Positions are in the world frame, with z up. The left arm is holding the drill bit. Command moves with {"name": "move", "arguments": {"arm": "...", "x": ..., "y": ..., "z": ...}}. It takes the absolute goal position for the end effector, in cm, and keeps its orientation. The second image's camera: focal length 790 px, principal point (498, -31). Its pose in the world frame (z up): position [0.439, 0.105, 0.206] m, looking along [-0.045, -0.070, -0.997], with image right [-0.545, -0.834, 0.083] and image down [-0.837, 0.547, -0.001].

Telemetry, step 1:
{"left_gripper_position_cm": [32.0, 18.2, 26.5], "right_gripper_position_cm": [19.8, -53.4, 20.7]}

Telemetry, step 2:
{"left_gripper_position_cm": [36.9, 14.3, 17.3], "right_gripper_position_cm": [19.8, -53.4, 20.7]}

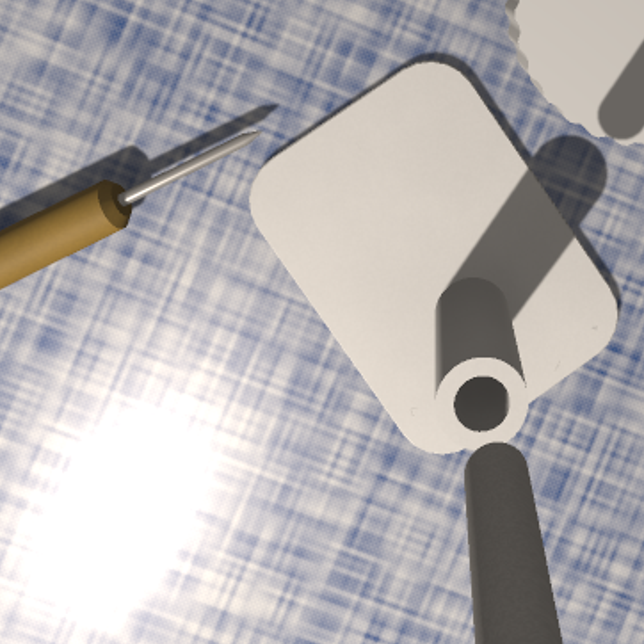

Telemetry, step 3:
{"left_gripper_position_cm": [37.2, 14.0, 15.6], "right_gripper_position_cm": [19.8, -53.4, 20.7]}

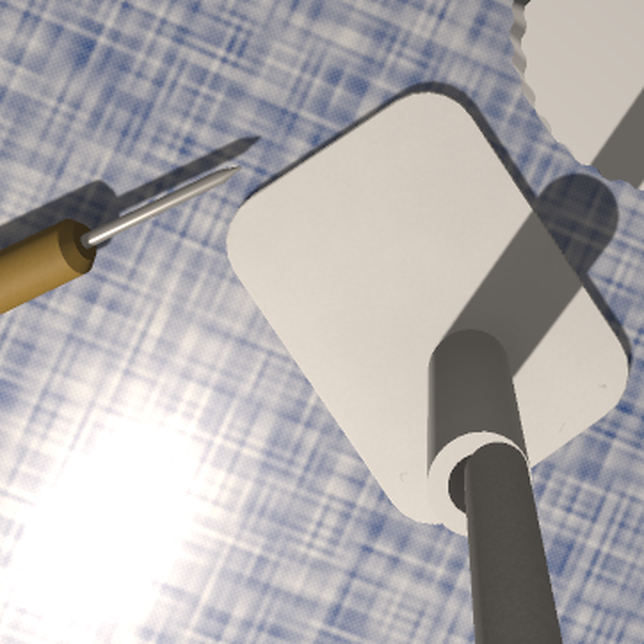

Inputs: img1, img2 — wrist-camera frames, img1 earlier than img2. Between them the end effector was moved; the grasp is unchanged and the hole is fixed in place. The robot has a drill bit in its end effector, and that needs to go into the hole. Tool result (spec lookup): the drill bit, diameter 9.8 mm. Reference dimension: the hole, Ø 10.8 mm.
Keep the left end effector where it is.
{"name": "move", "arguments": {"arm": "left", "x": 37.2, "y": 14.0, "z": 15.6}}

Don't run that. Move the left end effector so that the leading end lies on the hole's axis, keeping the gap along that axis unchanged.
{"name": "move", "arguments": {"arm": "left", "x": 36.3, "y": 14.8, "z": 15.6}}
